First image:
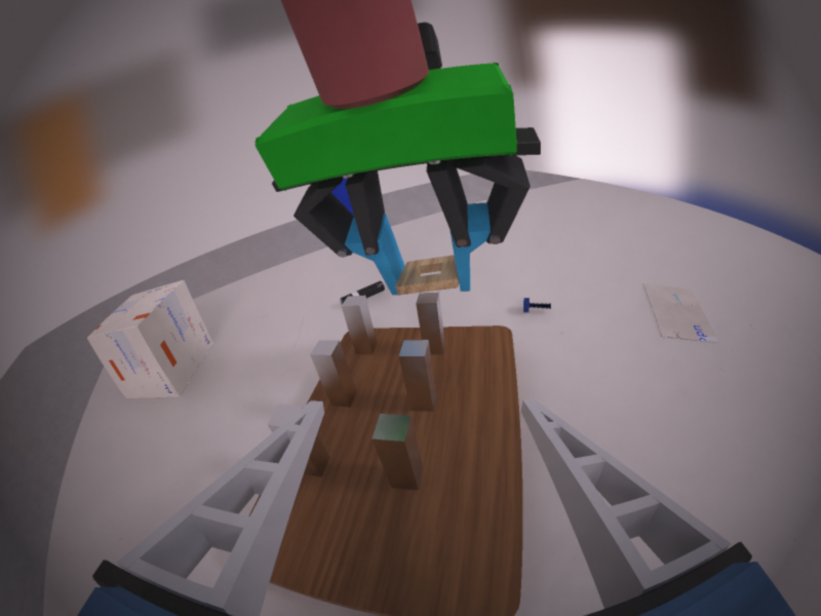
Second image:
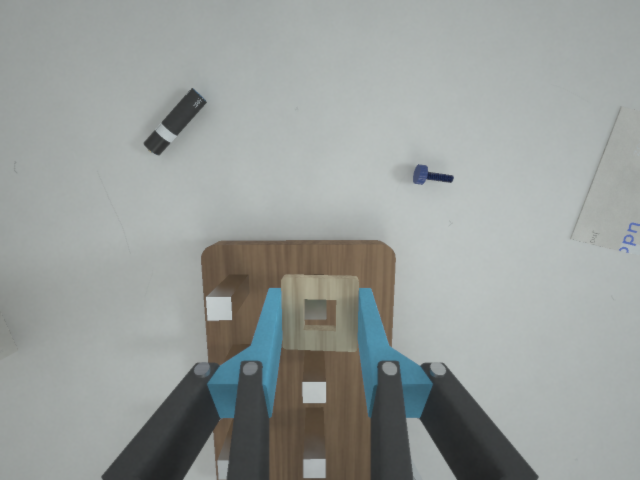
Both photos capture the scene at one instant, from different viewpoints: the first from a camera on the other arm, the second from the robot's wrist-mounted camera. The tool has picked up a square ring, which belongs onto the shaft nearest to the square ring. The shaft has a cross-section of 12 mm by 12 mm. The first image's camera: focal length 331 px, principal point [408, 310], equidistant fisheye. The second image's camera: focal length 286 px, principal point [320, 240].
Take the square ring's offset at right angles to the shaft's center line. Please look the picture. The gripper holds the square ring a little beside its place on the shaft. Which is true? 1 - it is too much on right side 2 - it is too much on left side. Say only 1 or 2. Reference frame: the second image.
1

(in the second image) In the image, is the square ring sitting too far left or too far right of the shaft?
Right

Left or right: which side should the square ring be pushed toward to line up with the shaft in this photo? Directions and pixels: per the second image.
left

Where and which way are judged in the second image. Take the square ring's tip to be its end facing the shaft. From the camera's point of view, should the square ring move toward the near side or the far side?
Toward the far side.

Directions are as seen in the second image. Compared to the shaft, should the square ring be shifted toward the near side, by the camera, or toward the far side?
Toward the far side, 3 mm.

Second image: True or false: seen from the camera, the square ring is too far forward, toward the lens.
True

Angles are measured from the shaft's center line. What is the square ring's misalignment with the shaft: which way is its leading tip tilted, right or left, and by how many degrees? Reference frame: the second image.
Right, 5 degrees

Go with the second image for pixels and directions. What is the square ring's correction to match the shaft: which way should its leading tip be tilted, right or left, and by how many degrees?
Left, 5 degrees
